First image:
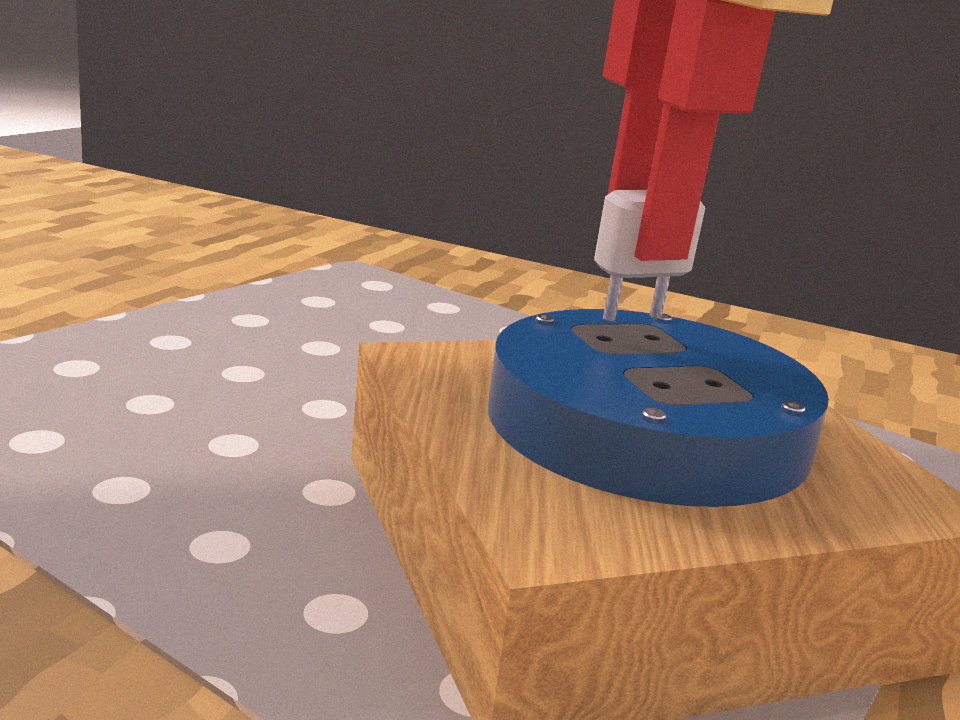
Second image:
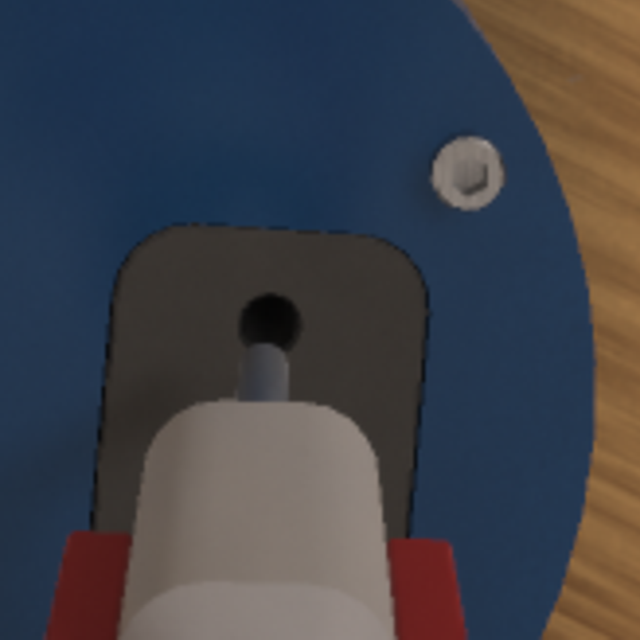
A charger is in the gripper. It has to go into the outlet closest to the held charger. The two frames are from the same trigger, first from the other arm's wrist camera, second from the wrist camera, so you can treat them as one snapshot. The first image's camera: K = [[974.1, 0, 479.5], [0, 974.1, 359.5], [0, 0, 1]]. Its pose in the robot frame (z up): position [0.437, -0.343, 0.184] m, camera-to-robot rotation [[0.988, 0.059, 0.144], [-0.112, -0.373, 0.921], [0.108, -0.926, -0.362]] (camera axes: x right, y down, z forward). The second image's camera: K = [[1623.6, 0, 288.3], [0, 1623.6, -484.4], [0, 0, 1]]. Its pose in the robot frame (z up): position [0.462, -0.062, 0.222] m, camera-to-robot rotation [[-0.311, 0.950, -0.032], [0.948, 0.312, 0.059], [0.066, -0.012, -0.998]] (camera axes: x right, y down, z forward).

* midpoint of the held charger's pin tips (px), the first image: (632, 318)
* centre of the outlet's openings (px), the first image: (628, 338)
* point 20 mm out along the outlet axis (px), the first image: (637, 283)
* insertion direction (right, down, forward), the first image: [-0.11, 0.93, 0.36]
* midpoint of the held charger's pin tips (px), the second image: (260, 476)
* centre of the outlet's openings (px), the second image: (260, 429)
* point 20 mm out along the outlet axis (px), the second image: (272, 568)
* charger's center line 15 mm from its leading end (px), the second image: (258, 585)
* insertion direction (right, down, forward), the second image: [-0.07, 0.01, 1.00]
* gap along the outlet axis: 7.5 mm
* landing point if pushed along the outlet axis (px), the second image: (256, 429)
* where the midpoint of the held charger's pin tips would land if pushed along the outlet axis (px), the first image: (628, 338)

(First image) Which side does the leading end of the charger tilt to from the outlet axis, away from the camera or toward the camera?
away

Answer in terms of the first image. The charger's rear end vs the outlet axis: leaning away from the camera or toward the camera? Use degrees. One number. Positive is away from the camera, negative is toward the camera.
-4

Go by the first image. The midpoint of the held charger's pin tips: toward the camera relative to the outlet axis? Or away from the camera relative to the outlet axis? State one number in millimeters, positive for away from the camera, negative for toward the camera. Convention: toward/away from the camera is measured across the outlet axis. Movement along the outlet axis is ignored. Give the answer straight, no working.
-0.3

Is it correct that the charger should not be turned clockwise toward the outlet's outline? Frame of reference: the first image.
No

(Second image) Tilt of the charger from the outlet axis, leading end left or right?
right
